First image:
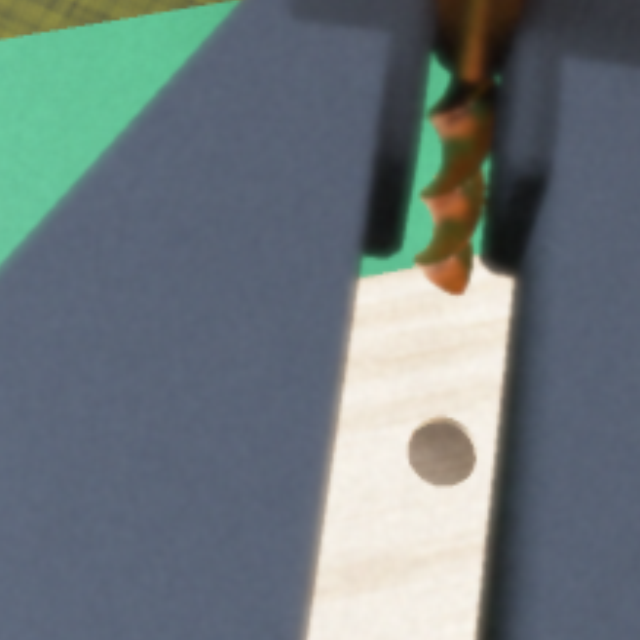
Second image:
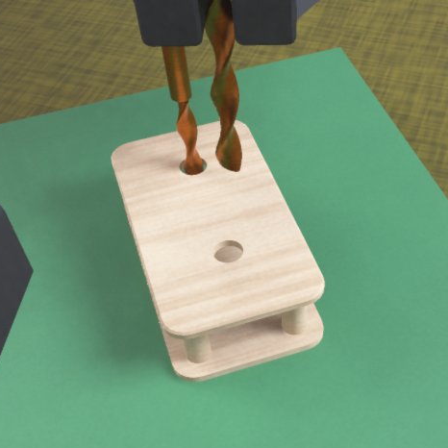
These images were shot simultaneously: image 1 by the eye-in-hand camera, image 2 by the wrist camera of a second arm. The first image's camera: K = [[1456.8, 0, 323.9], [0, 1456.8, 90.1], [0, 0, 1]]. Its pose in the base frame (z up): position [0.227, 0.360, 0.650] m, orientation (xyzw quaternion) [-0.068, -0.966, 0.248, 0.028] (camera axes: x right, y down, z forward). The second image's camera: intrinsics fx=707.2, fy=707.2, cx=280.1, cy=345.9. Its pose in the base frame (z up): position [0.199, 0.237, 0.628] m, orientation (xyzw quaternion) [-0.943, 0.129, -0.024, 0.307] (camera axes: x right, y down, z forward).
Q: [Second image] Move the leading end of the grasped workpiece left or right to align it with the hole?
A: Left
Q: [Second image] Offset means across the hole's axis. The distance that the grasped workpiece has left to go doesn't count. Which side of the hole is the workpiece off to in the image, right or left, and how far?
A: Right, 2.1 mm
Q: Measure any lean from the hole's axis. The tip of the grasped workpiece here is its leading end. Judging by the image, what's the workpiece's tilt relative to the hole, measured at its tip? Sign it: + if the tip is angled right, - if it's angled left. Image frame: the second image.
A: -2°
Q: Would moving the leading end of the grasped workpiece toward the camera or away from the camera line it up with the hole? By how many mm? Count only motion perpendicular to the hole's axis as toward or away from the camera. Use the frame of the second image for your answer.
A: 5.7 mm away
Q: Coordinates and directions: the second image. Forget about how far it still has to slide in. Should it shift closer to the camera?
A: No
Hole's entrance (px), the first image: (442, 451)
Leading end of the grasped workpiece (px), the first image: (441, 274)
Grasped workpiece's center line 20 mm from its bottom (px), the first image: (459, 141)
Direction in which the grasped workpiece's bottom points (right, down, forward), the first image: [0.02, 0.49, 0.87]
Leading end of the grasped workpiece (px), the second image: (229, 165)
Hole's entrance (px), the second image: (228, 251)
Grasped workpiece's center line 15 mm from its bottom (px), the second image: (223, 80)
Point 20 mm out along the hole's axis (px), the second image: (216, 168)
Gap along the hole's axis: 24.9 mm
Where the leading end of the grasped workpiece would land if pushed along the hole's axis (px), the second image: (241, 272)
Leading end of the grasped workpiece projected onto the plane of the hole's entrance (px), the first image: (414, 384)
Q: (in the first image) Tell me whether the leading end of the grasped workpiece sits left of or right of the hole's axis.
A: Left
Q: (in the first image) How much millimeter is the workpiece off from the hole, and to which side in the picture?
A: 3.8 mm to the left
